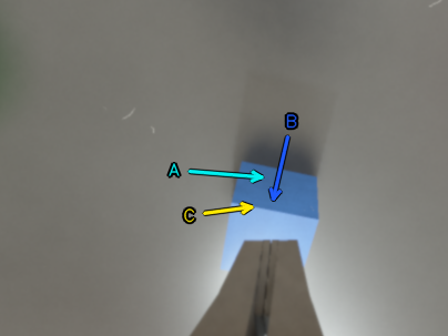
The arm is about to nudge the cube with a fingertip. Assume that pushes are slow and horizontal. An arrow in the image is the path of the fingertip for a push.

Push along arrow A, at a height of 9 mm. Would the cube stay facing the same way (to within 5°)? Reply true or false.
false

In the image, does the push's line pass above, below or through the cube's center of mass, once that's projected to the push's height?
Above it

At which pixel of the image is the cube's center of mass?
[270, 221]

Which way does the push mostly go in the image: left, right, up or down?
right

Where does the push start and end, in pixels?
From [189, 171] to [261, 177]
